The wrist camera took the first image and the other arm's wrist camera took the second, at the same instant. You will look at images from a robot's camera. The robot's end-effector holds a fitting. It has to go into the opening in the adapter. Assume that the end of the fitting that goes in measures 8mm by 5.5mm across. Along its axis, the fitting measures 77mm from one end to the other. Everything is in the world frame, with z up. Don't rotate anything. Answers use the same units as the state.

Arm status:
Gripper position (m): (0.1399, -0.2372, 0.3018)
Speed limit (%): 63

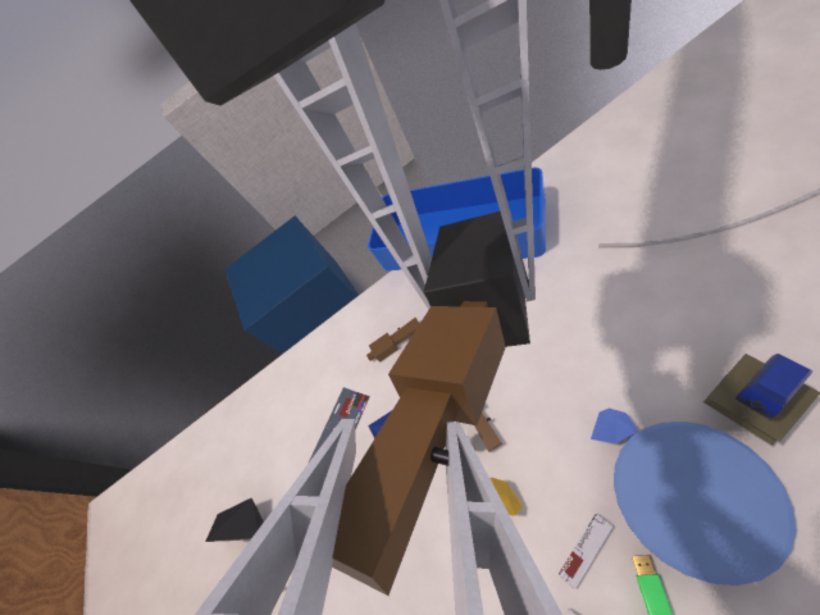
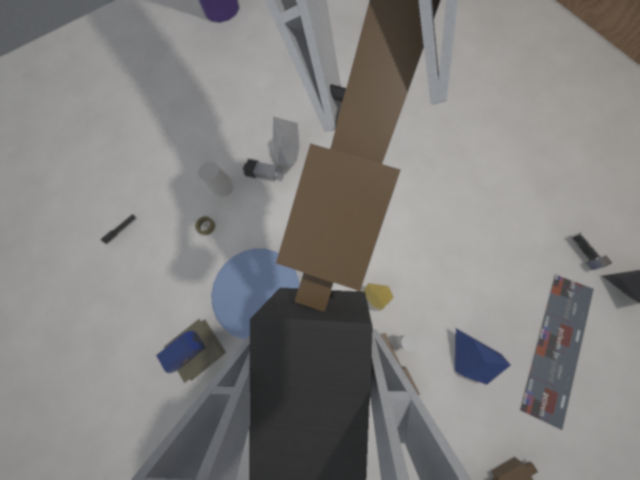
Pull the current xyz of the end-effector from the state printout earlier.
(0.1399, -0.2372, 0.3018)
